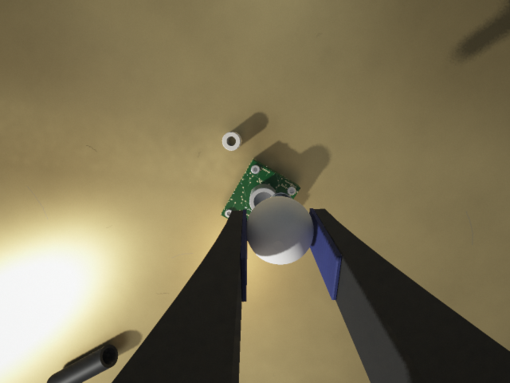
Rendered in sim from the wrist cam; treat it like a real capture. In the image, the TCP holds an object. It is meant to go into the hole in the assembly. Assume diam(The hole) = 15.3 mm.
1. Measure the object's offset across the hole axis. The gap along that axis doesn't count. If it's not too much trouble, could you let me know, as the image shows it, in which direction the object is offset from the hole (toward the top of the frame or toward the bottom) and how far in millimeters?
Toward the top of the frame, 14.4 mm
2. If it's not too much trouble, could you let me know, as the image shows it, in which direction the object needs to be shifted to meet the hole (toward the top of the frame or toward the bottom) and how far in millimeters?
Toward the bottom of the frame, 14.4 mm
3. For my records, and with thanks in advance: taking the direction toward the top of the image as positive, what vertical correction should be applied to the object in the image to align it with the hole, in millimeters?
-14.4 mm
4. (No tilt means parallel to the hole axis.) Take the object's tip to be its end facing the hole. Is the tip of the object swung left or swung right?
It's swung right.
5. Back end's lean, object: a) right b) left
b
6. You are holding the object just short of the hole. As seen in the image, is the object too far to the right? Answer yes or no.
Yes
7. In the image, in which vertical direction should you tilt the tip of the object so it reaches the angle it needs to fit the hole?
Down
